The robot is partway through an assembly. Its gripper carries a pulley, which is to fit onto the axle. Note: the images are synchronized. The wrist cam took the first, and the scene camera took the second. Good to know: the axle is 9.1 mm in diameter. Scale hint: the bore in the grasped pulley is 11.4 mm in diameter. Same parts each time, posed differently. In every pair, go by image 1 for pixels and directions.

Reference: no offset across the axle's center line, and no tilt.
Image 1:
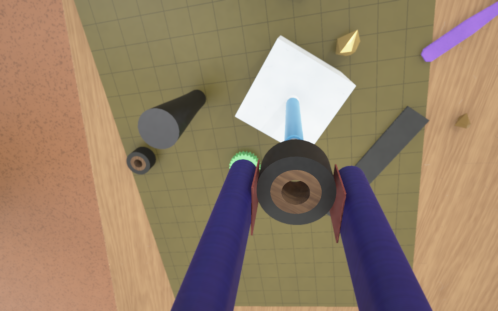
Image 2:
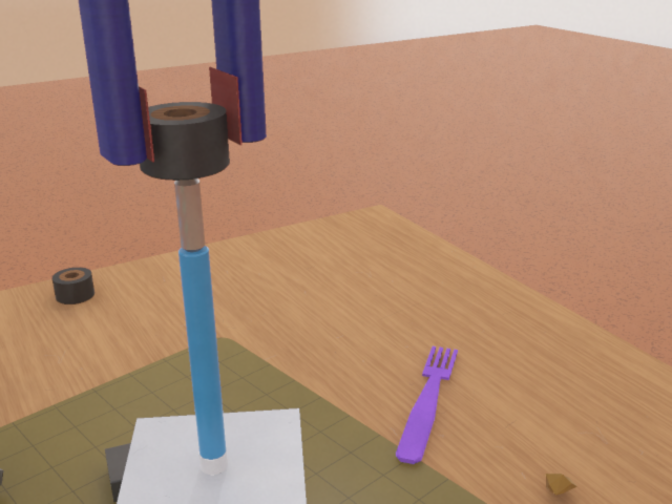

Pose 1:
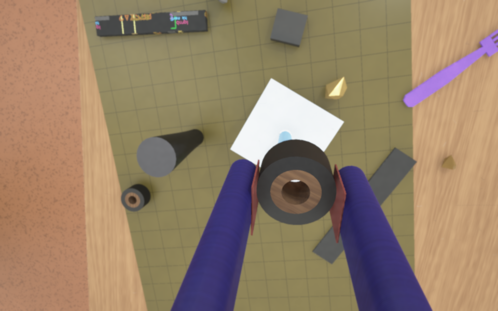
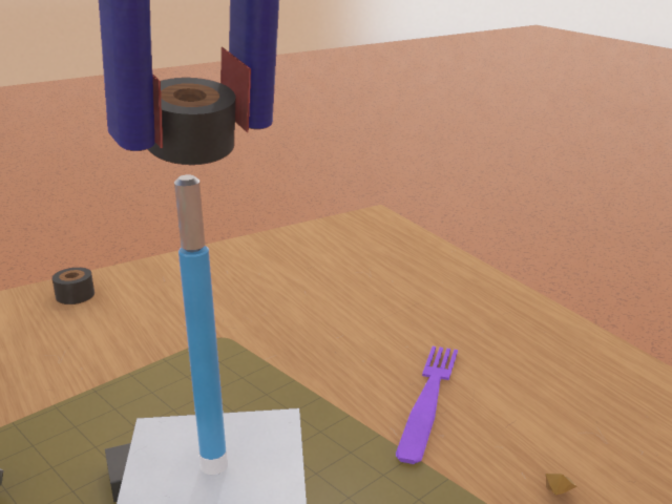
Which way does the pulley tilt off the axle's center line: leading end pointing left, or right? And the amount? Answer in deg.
1° right

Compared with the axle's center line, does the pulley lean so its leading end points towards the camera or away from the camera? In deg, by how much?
11° towards

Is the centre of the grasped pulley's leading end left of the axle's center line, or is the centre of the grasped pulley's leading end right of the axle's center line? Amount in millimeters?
5.1 mm right

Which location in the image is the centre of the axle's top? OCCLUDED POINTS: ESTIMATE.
[284, 174]

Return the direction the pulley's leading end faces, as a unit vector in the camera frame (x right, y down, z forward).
[0.13, -0.40, 0.91]

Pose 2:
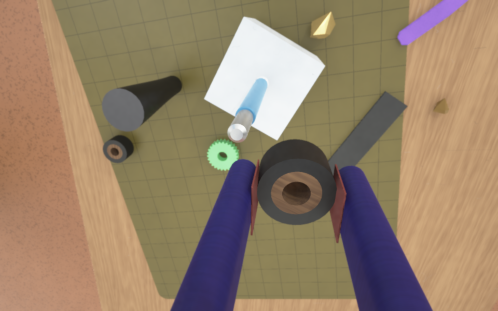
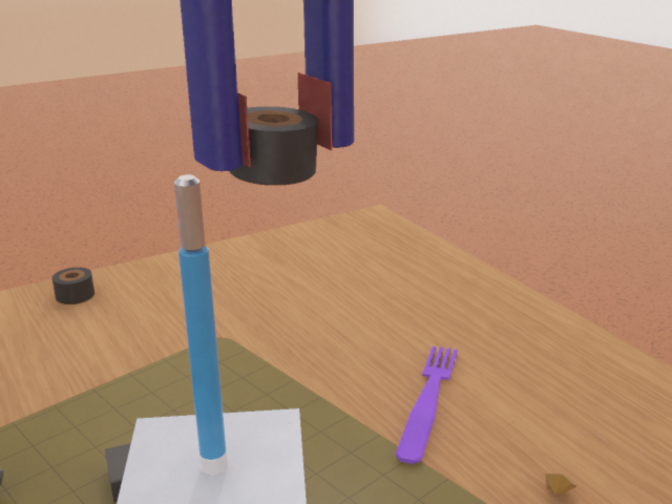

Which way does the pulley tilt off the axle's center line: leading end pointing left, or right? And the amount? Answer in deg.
3° left

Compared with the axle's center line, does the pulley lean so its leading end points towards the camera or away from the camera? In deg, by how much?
2° towards

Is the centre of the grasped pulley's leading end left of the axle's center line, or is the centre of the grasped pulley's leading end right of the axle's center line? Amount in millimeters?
28.7 mm right

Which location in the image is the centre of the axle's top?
[236, 134]

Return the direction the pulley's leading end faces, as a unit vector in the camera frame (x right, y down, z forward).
[0.08, -0.44, 0.89]
